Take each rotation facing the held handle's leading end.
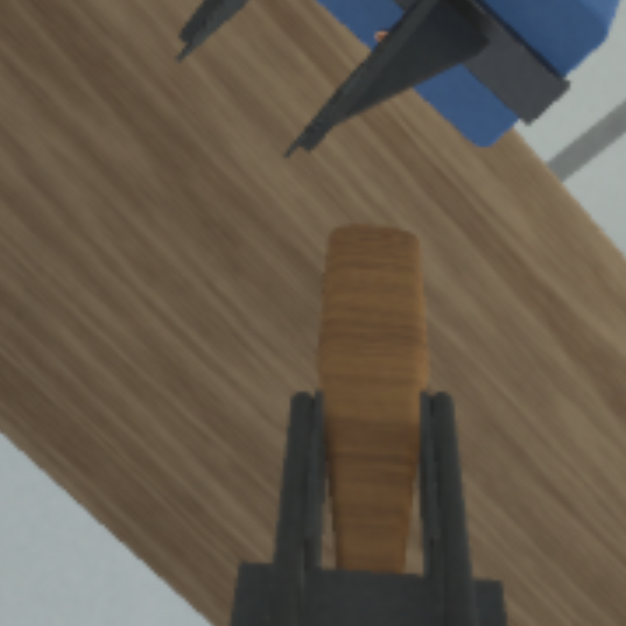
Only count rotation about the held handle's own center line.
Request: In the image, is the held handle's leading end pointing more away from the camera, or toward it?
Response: away
